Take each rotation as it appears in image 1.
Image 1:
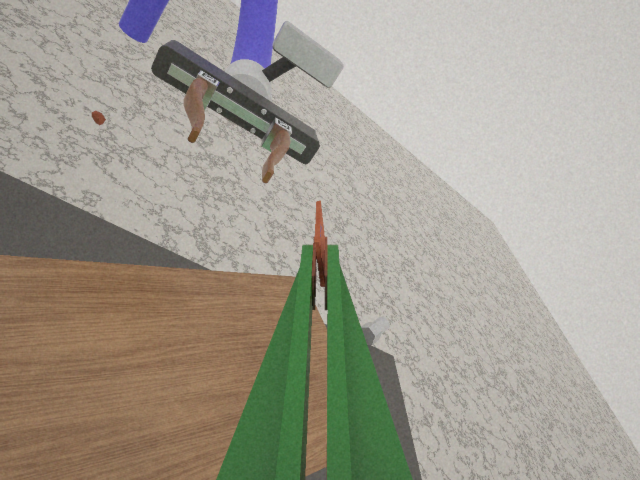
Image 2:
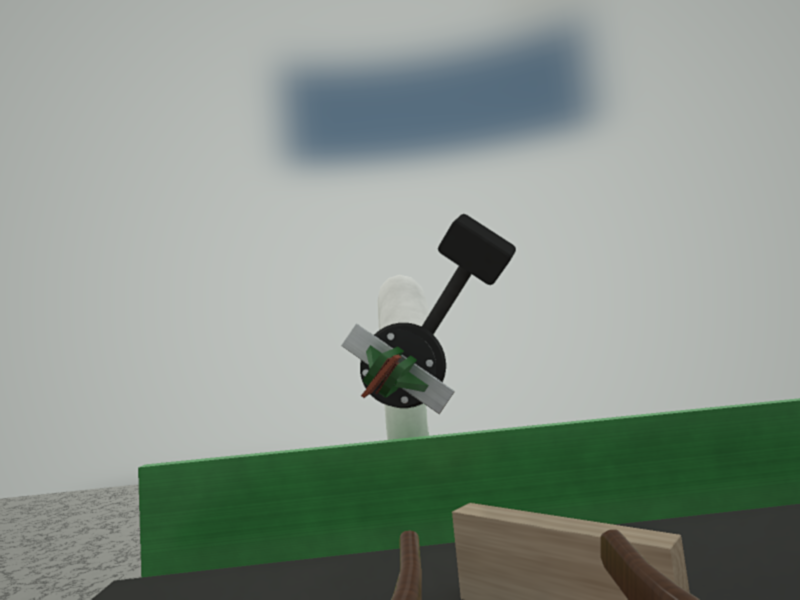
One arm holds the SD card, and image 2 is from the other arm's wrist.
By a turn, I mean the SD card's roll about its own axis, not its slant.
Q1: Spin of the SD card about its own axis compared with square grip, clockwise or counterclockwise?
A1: Counterclockwise
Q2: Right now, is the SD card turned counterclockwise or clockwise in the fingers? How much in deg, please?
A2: 5° counterclockwise
